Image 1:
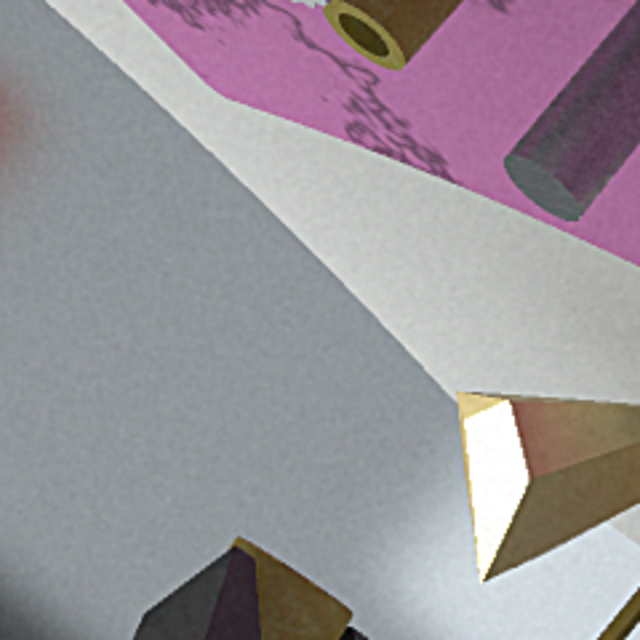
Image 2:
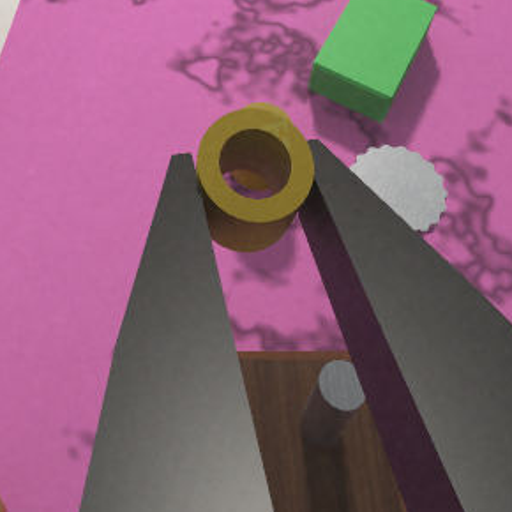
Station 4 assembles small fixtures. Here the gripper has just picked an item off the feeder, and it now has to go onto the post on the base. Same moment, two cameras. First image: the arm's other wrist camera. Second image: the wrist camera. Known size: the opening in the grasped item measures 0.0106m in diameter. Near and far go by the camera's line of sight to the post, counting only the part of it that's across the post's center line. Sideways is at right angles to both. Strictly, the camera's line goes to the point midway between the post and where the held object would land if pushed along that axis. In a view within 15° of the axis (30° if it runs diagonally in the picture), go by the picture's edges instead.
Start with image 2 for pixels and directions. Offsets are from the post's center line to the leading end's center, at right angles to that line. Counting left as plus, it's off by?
26.0 mm

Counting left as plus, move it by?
-26.0 mm

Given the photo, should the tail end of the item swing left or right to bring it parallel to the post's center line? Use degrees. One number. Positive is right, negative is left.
-5

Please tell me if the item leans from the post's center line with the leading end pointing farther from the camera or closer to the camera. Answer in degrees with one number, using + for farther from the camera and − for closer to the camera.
10

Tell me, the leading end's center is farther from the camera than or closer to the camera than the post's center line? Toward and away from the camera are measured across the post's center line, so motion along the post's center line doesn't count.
farther
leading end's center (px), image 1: [296, 574]
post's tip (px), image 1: [541, 188]
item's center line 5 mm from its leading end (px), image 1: [273, 609]
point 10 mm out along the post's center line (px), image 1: [479, 264]
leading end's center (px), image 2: [242, 200]
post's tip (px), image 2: [342, 384]
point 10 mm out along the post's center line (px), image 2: [350, 370]
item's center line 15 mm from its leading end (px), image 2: [251, 175]
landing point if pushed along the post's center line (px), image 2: [229, 298]
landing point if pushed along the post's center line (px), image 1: [537, 281]

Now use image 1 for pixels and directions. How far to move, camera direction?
26.3 mm toward the camera.
